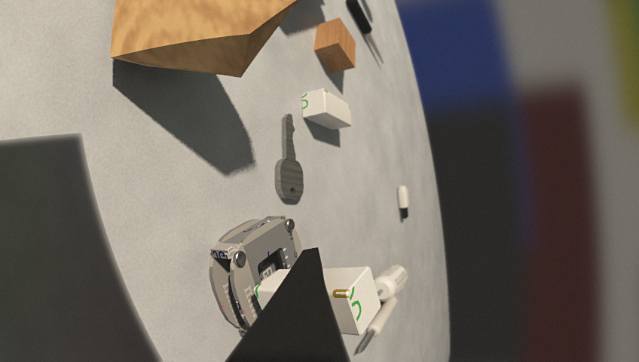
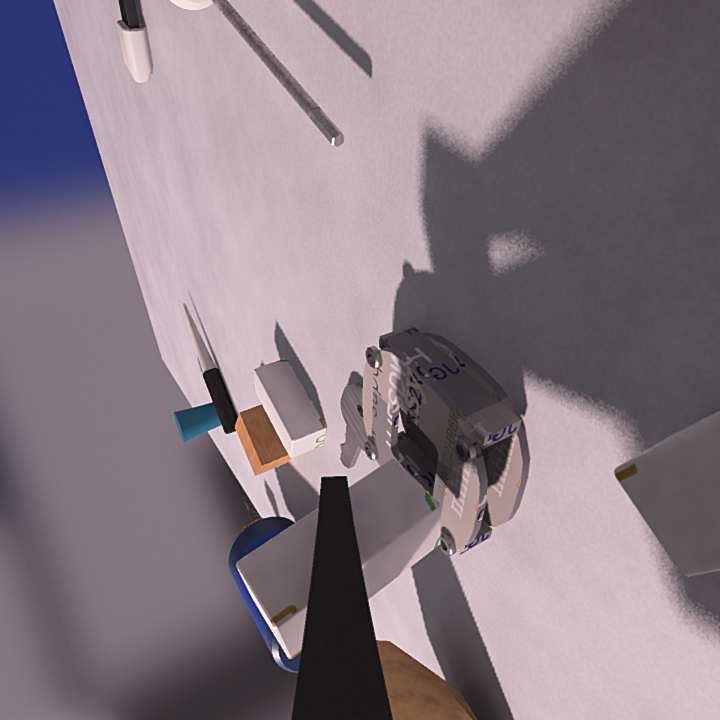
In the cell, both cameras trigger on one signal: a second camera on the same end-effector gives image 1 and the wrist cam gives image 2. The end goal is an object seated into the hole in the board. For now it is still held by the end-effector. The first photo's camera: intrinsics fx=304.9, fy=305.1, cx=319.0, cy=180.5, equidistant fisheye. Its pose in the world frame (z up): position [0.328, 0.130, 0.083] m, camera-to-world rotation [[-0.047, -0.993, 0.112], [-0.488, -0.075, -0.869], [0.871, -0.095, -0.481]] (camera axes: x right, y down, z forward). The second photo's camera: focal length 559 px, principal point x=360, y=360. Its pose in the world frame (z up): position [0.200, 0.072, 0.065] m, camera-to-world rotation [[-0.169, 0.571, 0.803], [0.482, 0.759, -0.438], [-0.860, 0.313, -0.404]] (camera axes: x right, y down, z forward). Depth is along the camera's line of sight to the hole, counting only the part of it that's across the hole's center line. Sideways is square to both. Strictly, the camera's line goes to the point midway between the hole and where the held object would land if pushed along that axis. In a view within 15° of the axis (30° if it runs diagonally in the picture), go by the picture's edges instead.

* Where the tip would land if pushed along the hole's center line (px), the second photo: x=447, y=485
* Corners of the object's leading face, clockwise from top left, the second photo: x=393, y=458, x=440, y=504, x=440, y=542, x=397, y=497
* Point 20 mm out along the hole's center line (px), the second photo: x=330, y=488
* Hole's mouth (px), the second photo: x=412, y=450
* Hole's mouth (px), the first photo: x=275, y=274
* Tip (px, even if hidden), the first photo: x=273, y=296
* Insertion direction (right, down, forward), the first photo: [-0.87, 0.10, 0.48]
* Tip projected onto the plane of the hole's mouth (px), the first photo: x=257, y=293
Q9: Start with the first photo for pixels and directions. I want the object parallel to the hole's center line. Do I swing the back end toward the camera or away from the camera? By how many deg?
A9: 8° away
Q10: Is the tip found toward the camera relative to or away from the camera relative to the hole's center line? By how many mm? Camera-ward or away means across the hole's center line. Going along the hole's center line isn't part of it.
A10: 9.2 mm toward
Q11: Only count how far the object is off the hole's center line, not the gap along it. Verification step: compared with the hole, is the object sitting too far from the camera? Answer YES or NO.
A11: NO
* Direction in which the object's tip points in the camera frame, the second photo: [0.80, -0.46, 0.38]
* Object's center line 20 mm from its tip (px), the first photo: x=321, y=299
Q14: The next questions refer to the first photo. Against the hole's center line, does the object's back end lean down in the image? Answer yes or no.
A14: No
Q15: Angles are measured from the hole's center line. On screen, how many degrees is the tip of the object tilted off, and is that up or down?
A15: 3°, down
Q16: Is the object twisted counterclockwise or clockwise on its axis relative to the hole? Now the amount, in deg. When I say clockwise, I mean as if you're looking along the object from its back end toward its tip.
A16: 0°
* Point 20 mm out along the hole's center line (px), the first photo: x=322, y=278
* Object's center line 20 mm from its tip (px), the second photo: x=332, y=561
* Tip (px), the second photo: x=417, y=500
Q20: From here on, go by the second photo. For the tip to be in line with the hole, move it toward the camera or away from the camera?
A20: Away
